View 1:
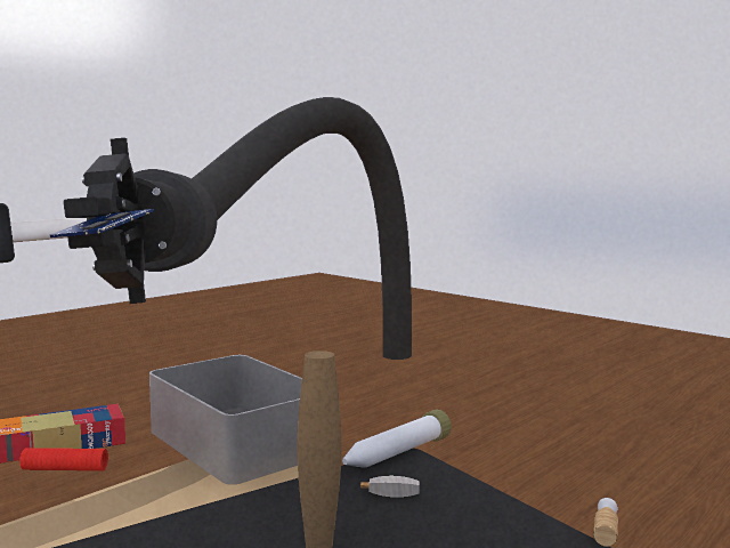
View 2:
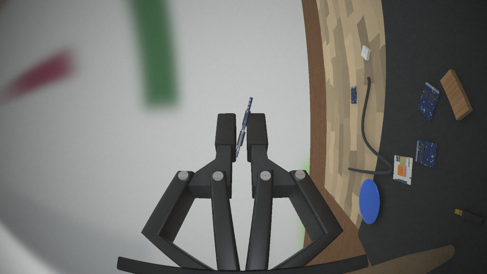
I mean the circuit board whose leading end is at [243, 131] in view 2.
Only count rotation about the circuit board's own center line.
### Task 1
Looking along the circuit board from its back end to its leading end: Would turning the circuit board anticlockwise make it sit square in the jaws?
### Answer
Yes
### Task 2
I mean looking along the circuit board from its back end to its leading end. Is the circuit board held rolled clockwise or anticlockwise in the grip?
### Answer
Clockwise
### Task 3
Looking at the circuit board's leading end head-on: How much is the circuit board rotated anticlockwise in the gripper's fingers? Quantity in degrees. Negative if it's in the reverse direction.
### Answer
15
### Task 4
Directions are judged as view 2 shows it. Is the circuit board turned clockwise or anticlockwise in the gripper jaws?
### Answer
Clockwise
